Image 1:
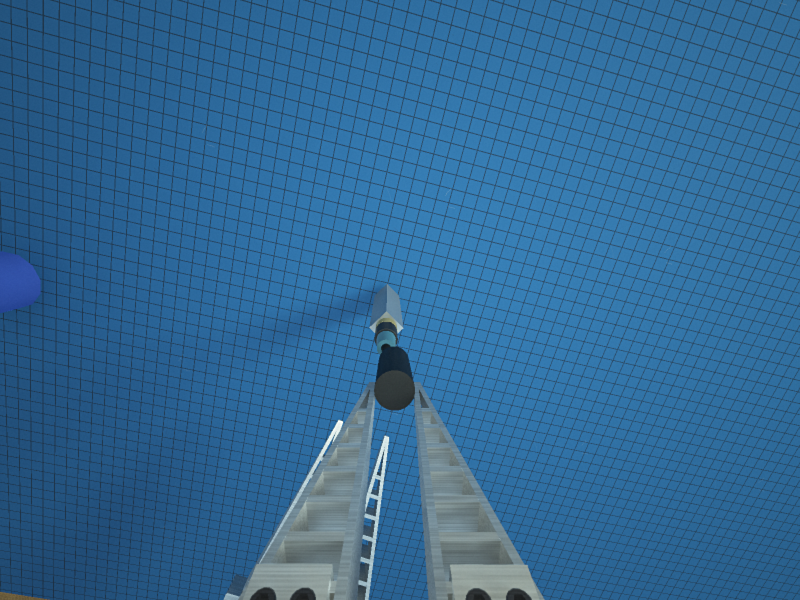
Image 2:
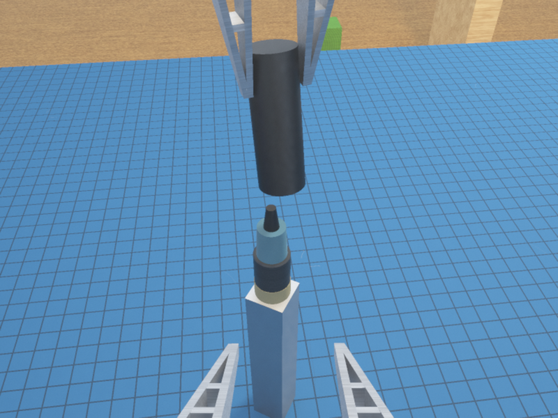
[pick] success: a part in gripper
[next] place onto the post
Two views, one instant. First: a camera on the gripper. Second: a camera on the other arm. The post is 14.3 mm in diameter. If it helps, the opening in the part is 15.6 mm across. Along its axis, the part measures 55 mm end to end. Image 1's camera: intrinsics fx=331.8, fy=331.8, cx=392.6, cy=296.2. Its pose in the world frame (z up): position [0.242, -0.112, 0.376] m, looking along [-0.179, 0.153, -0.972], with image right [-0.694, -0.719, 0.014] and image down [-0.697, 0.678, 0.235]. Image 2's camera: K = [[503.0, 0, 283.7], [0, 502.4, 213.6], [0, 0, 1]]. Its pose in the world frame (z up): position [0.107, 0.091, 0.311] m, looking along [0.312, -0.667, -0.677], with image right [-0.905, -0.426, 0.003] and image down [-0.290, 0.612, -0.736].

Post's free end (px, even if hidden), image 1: (385, 354)
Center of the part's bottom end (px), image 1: (393, 361)
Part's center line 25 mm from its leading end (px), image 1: (394, 372)
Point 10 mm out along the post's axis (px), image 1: (385, 361)
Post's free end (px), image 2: (271, 207)
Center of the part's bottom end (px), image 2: (282, 184)
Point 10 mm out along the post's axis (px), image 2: (270, 189)
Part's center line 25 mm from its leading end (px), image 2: (277, 127)
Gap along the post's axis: 11 mm
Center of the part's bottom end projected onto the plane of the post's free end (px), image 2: (282, 204)
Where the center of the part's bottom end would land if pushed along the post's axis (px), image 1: (393, 354)

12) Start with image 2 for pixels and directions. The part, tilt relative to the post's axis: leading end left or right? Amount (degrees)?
4.0° right

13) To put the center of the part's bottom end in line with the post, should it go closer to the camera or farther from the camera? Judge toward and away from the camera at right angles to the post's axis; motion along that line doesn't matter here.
Closer

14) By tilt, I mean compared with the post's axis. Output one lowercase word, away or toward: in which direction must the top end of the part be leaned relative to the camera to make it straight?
toward

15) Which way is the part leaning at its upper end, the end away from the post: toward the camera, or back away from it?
Back away from it
